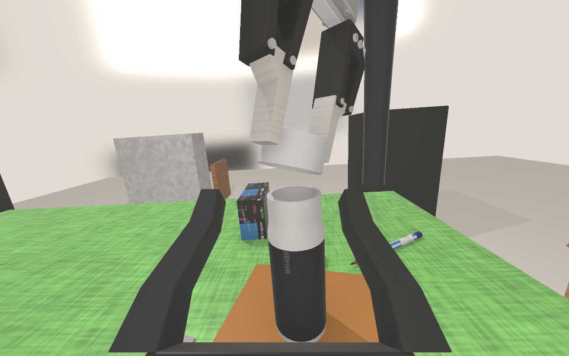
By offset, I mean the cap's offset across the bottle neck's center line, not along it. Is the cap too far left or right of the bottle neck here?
left
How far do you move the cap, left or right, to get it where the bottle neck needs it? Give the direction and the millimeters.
1.9 mm right
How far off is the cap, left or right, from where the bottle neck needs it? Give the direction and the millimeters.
1.9 mm left
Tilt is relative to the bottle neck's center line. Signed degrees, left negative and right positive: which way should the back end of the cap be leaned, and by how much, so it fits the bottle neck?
-14°
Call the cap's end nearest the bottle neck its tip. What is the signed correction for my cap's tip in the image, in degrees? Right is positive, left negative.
14°
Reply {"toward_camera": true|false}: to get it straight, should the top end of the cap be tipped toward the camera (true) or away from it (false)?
{"toward_camera": true}
